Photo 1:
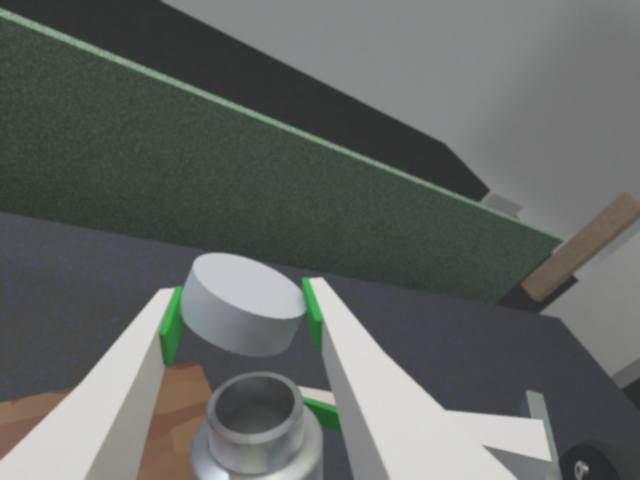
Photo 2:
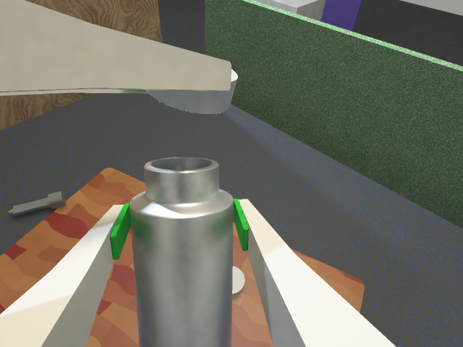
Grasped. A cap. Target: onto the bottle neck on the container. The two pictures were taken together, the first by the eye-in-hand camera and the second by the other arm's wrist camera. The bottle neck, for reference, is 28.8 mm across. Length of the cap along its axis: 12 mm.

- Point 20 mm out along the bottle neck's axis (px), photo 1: (252, 346)

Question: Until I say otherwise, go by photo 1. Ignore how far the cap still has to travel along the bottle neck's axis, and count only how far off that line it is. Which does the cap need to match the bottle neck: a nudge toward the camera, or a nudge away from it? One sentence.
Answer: It needs a nudge toward the camera.

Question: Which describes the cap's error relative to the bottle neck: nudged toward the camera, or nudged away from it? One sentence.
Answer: It's nudged away from the camera.
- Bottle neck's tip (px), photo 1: (255, 402)
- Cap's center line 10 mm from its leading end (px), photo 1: (249, 289)
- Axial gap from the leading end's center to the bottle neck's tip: 26.0 mm

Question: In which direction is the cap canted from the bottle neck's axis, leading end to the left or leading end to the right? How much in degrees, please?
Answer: Left, 24.6°

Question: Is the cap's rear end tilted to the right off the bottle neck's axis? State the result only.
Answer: Yes
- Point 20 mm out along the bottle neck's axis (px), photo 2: (180, 111)
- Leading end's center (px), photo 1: (236, 319)
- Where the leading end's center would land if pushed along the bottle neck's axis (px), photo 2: (189, 160)
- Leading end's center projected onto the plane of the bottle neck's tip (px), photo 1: (242, 391)
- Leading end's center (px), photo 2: (188, 95)
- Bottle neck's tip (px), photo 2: (182, 163)

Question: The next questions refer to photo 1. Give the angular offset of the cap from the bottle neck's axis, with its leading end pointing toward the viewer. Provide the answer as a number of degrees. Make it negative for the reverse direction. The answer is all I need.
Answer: 0.6

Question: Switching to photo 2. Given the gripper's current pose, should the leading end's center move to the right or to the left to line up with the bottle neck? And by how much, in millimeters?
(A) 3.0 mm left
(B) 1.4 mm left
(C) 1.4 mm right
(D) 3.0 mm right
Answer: A

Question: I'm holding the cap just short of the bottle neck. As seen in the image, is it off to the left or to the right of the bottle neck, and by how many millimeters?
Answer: To the right, 3.0 mm
